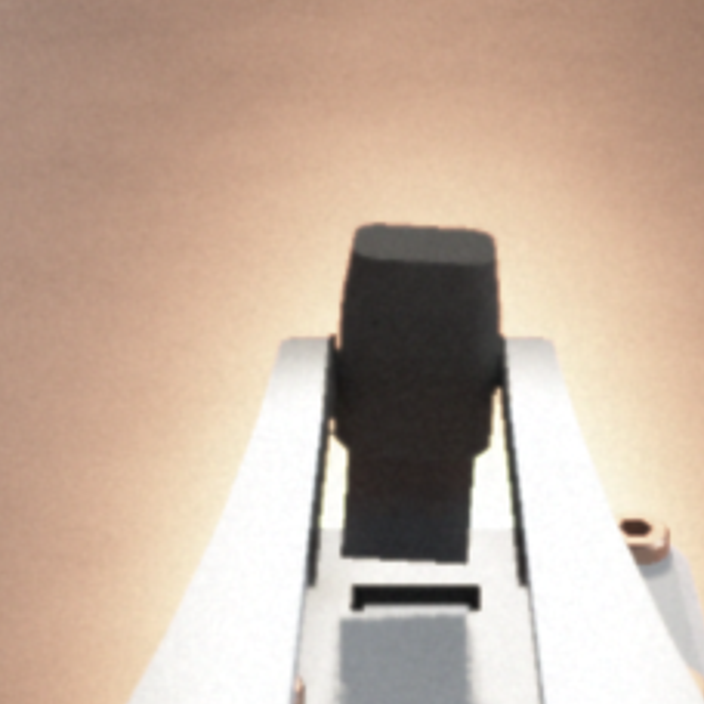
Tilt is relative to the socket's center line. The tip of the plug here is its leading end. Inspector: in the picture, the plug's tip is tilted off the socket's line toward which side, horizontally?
Left
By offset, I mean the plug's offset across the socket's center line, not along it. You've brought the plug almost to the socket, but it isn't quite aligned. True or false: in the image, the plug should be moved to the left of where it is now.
False
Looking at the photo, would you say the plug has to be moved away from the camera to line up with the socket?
No
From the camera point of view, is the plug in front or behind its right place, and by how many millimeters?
Behind, 1.0 mm
